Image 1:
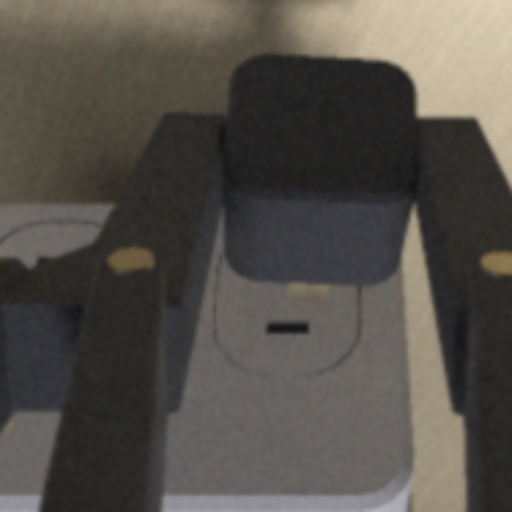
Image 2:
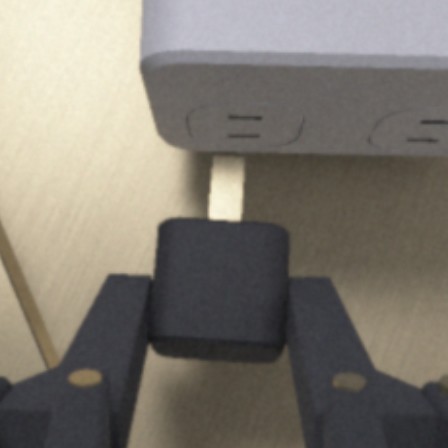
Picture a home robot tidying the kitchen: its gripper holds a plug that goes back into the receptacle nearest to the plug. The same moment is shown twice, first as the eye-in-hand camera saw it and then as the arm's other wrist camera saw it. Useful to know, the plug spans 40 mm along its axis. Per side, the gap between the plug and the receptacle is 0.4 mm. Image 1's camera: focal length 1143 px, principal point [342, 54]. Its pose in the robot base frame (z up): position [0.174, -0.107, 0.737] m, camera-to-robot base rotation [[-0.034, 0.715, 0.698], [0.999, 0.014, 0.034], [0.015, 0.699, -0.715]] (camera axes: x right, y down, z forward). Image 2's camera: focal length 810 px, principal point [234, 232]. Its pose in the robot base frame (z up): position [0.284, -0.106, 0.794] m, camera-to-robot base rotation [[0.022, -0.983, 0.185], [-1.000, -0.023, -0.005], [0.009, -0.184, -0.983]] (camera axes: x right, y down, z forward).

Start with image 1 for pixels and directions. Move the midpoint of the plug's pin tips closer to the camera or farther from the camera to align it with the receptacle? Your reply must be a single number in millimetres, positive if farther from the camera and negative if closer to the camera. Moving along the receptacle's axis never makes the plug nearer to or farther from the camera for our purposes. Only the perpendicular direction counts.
+0.1
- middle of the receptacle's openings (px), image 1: [288, 295]
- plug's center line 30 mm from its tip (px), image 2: [219, 306]
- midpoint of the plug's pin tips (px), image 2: [228, 168]
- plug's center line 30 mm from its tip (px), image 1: [319, 160]
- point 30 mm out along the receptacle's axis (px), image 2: [241, 265]
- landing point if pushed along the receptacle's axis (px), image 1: [307, 295]
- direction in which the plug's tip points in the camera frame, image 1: [-0.08, 0.63, 0.77]
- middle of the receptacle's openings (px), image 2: [244, 127]

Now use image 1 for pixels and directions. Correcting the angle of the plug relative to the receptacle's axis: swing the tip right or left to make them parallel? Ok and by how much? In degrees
right, 2.3 degrees

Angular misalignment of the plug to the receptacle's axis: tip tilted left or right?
left
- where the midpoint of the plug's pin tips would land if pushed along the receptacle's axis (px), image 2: [229, 126]
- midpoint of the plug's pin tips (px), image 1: [308, 263]

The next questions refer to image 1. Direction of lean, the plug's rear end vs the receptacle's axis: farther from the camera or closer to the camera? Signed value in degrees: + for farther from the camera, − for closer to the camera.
-6.3

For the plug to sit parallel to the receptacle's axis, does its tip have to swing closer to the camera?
yes

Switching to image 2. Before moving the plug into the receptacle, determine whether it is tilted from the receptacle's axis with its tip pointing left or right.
right
